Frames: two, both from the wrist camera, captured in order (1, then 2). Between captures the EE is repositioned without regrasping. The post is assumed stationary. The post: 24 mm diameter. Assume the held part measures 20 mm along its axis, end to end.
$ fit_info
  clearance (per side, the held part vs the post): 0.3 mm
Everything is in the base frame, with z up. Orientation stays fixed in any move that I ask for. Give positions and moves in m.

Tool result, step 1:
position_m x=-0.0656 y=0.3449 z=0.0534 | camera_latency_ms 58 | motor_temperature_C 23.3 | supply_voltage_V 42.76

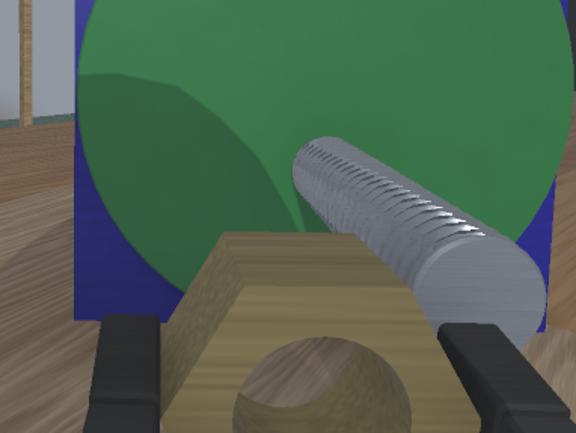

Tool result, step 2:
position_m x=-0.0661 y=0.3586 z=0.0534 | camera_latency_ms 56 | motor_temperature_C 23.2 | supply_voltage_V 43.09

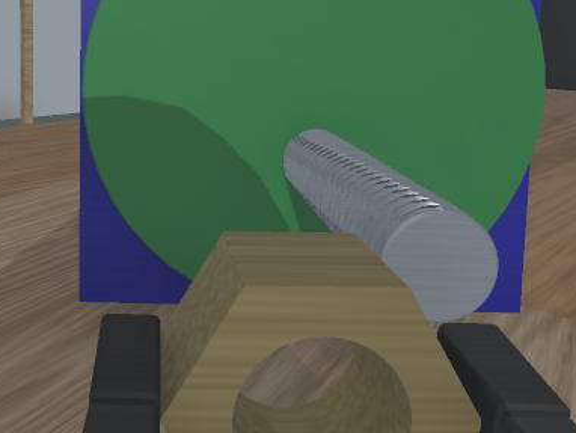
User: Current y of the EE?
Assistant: 0.3586 m
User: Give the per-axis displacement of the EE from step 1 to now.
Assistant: x=-0.0005 y=0.0137 z=0.0000
